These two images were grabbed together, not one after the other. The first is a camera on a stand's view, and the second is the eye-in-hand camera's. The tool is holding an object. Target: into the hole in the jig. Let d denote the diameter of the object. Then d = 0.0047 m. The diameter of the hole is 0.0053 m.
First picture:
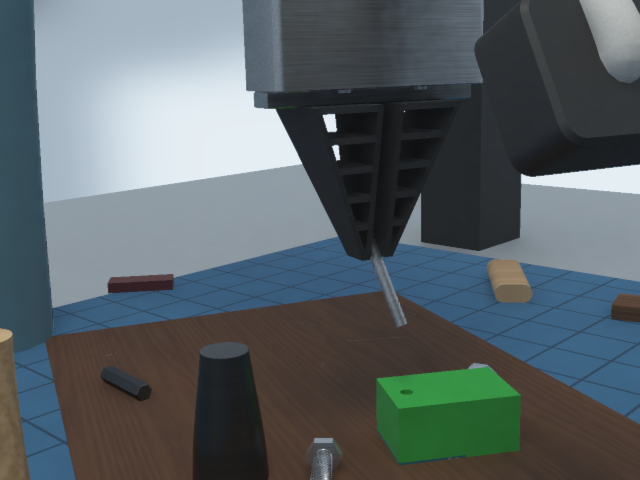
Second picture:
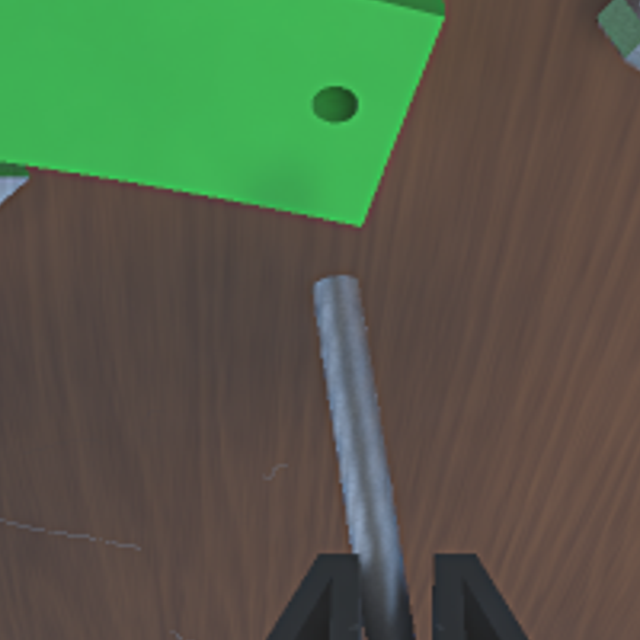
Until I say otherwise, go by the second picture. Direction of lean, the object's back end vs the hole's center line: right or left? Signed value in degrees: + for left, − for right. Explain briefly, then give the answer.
Tip at (335, 285)
30 mm back along its center line: (381, 577)
If it were straight, that would be at (324, 532)
The difference has a component of 61.9 px right
At about 11.1 px/mm, that's 61.9 / 11.1 = 5.6 mm
Its back end leans asin(5.6 / 30) = 11° that way, so its tip points left
So: -11

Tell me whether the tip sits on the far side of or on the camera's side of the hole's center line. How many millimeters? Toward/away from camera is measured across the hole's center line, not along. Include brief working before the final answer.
The second picture: tip at (335, 285), hole at (335, 104)
The first picture: tip at (401, 325), hole at (406, 392)
Let g be the gap along the axis, d the offset away from the second picture's camera, and s the offset to the right in the second picture
s ≈ 1.0 mm
In the second picture it looks 18.1 mm out along the axis: 0.59 g + 0.81 d = 18.1
In the first picture it looks 26.4 mm out along the axis: 0.92 g + 0.33 d - 0.19 s = 26.4
Solving: g = 28.3 mm, d = 1.8 mm
So: 1.8 mm to the far side

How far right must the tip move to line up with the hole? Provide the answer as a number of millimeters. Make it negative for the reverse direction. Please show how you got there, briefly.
Tip at (335, 285), hole at (335, 104)
Gap along the axis ≈ 28.1 mm
Pushed straight in, it lands at (343, 118)
Its miss has a component of 8.7 px right
Scale that way ≈ 8.77 px/mm
Offset = 8.7 / 8.77 = 1.0 mm
So: -1.0

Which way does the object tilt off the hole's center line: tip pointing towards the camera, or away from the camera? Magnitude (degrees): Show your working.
If it were straight, the object would be seen about 44° from end-on
It's seen about 68° from end-on
Its back end leans 68 - 44 = 24° away from the camera, so its tip points towards the camera
So: 24° towards
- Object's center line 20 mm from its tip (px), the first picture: (384, 278)
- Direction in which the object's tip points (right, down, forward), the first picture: [0.35, 0.93, -0.08]
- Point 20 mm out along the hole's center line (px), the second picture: (328, 217)
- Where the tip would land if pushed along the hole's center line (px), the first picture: (402, 390)

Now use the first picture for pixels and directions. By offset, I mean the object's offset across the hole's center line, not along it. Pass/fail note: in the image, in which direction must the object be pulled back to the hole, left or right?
Right

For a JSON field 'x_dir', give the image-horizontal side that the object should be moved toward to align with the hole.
right
